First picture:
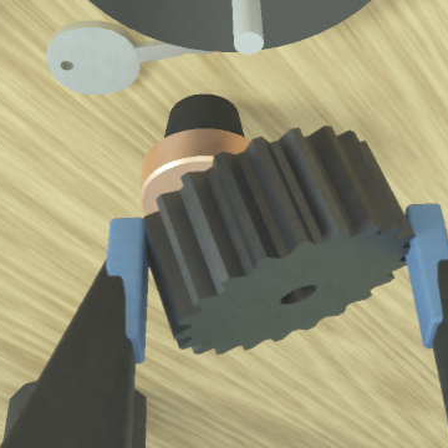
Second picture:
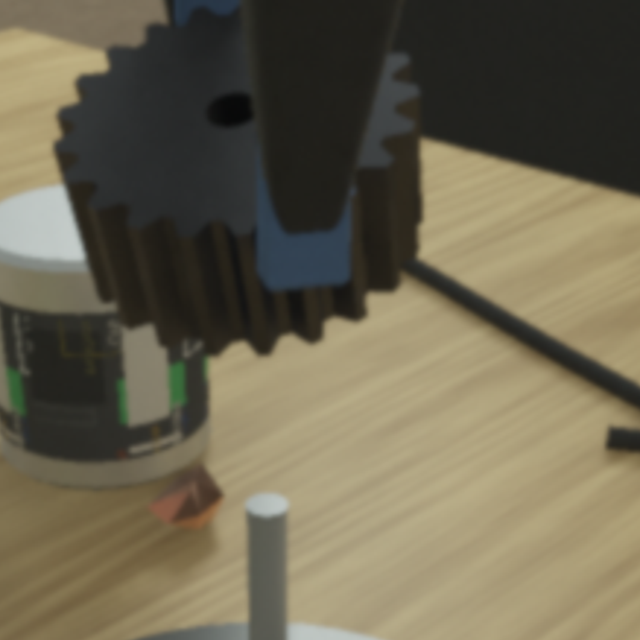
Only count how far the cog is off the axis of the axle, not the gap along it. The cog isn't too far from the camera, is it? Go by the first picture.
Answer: Yes, it is.
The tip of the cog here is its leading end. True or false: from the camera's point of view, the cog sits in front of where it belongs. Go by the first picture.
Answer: False
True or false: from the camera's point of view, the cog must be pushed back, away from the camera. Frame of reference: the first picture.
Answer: False
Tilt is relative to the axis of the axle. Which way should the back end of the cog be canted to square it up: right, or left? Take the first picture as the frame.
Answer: It should be canted left.
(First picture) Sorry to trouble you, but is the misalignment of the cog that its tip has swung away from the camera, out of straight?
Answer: No
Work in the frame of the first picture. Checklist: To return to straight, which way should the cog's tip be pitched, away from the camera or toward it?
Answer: The tip should be pitched 12° away from the camera.
